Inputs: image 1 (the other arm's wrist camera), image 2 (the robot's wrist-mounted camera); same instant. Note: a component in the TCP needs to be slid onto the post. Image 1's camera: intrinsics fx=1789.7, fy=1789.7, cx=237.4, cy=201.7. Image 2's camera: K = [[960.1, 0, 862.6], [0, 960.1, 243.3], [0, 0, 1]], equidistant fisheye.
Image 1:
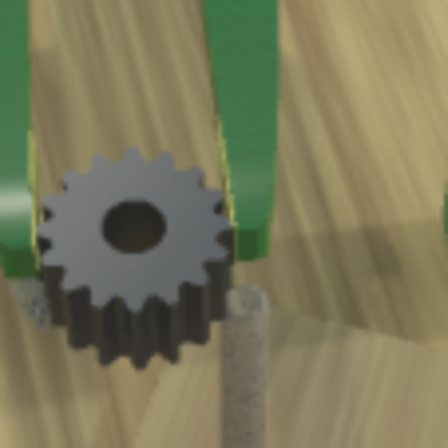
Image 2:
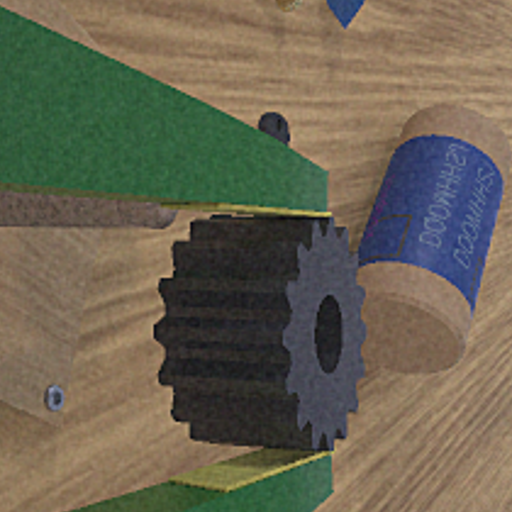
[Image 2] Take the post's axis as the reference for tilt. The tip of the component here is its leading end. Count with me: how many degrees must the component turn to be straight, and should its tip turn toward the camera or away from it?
4 degrees, away from the camera.
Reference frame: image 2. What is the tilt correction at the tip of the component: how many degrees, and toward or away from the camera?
4° away from the camera
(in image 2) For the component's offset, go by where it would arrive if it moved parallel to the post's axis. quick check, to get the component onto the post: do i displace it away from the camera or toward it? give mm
toward the camera, 1 mm
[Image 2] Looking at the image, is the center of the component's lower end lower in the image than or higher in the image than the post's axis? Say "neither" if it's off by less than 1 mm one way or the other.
Lower
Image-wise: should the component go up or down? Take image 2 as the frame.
Up
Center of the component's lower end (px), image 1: (138, 289)
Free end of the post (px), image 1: (244, 300)
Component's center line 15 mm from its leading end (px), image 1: (135, 245)
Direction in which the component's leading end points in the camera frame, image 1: [-0.01, 0.57, 0.82]
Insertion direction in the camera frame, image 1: [0.00, 0.62, 0.79]
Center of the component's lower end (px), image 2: (210, 329)
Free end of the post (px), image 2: (168, 197)
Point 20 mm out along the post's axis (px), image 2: (273, 197)
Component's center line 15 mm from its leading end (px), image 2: (293, 333)
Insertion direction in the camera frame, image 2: [-0.99, -0.01, -0.11]
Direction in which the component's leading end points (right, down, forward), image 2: [-0.99, -0.01, -0.17]
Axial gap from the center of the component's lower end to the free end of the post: 8 mm
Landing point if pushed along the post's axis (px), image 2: (170, 327)
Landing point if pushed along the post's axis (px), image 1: (139, 313)
